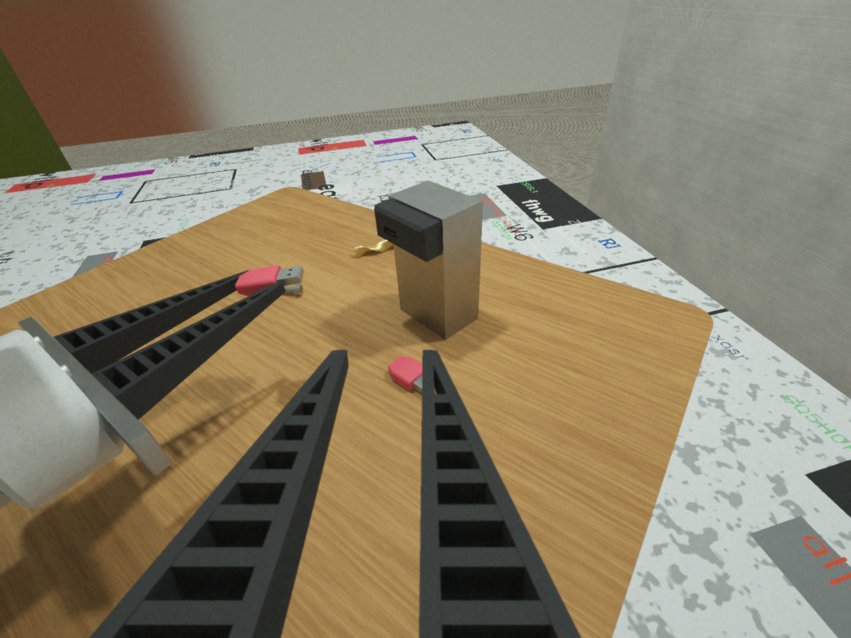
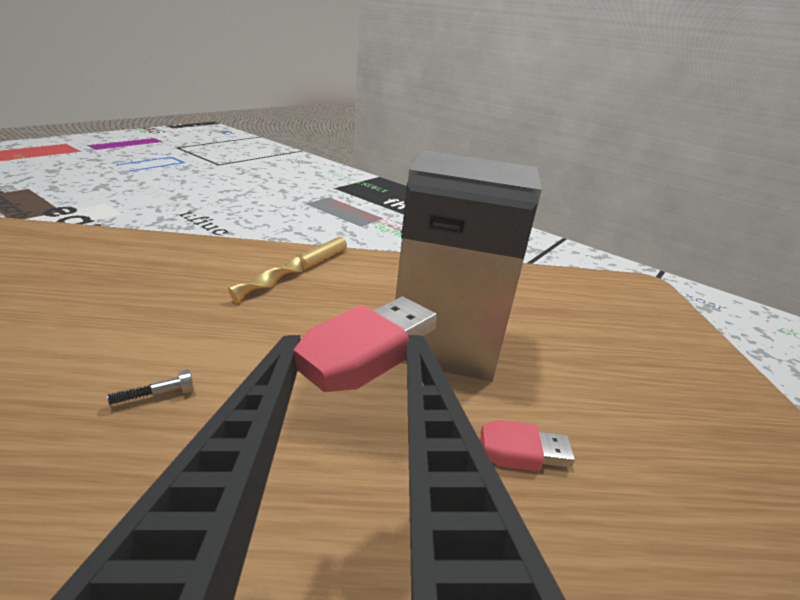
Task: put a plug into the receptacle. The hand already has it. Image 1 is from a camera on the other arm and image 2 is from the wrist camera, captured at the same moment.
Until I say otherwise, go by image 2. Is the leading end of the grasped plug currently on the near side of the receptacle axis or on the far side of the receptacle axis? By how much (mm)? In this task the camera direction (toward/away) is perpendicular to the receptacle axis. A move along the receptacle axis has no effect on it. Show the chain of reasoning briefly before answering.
Image 2: tip at (419, 311), receptacle at (446, 224)
Image 1: tip at (301, 274), receptacle at (390, 232)
Let g be the gap along the axis, d the offset away from image 2's camera, and s the offset to the right in image 2
s ≈ 0.3 mm
In image 2 it looks 22.6 mm out along the axis: 0.36 g + 0.93 d = 22.6
In image 1 it looks 51.8 mm out along the axis: 0.86 g + 0.33 d - 0.39 s = 51.8
Solving: g = 59.9 mm, d = 1.1 mm
=> 1.1 mm to the far side

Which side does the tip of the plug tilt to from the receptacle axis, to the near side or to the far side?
near side

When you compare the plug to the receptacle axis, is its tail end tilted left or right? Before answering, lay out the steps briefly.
Tip at (419, 311)
30 mm back along its center line: (320, 364)
If it were straight, that would be at (394, 389)
The difference has a component of 80.4 px left
At about 4.86 px/mm, that's 80.4 / 4.86 = 16.5 mm
Its tail end leans asin(16.5 / 30) = 33° that way, so its tip points right
=> left

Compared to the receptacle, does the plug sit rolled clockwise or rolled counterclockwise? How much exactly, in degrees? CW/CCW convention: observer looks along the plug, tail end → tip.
6 degrees counterclockwise
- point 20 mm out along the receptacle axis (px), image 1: (363, 244)
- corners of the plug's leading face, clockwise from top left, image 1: (301, 265), (304, 272), (301, 283), (298, 275)
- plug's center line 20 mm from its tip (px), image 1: (264, 280)
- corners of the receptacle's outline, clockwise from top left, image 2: (430, 215), (464, 220), (462, 233), (428, 227)
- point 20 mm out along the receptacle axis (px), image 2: (439, 245)
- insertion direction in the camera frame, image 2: [0.20, -0.48, 0.85]
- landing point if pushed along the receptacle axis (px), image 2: (446, 227)
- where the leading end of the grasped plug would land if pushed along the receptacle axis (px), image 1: (390, 234)
